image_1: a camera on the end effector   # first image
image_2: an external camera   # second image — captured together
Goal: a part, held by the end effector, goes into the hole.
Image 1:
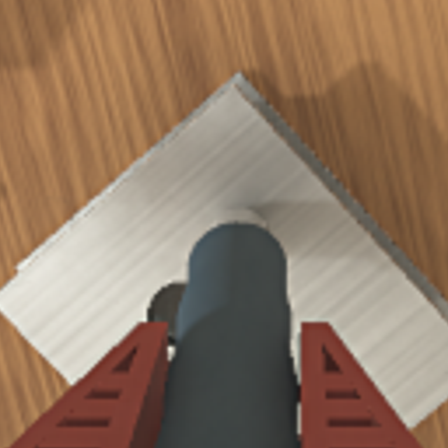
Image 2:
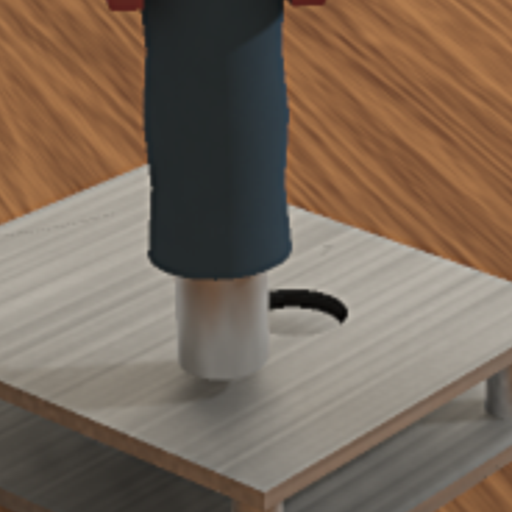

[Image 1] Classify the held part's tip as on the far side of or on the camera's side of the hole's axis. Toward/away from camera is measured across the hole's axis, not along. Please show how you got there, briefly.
Image 1: tip at [239, 235], hole at [182, 315]
Image 2: tip at [223, 360], hole at [294, 312]
Let g be the gap along the axis, d the offset away from image 1's camera, and s the offset to the right in image 1
s ≈ 5.9 mm
In image 1 it looks -13.7 mm out along the axis: 0.46 g + 0.88 d - 0.04 s = -13.7
In image 2 it looks -5.0 mm out along the axis: 0.9 g + 0.43 d + 0.03 s = -5.0
Solving: g = 2.1 mm, d = -16.4 mm
Answer: Camera's side

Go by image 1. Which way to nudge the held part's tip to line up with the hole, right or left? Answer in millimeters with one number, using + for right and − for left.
-5.9

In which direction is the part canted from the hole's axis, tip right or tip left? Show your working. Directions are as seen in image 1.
Tip at [239, 235]
30 mm back along its center line: [234, 333]
If it were straight, that would be at [222, 328]
The difference has a component of 12.6 px right
At about 8.1 px/mm, that's 12.6 / 8.1 = 1.6 mm
Its rear end leans asin(1.6 / 30) = 3° that way, so its tip points left
Answer: Left

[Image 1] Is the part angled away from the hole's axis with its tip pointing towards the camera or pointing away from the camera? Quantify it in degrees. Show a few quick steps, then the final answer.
Tip at [239, 235]
30 mm back along its center line: [234, 333]
If it were straight, that would be at [222, 328]
The difference has a component of 2.3 px away from the camera
At about 7.74 px/mm, that's 2.3 / 7.74 = 0.3 mm
Its rear end leans asin(0.3 / 30) = 1° that way, so its tip points towards the camera
Answer: Towards, 1 degree
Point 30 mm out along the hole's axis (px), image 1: [149, 428]
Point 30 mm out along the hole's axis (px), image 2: [302, 55]
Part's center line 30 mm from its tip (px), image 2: [215, 88]
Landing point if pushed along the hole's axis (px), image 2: [223, 377]
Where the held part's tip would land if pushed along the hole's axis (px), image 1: [240, 230]
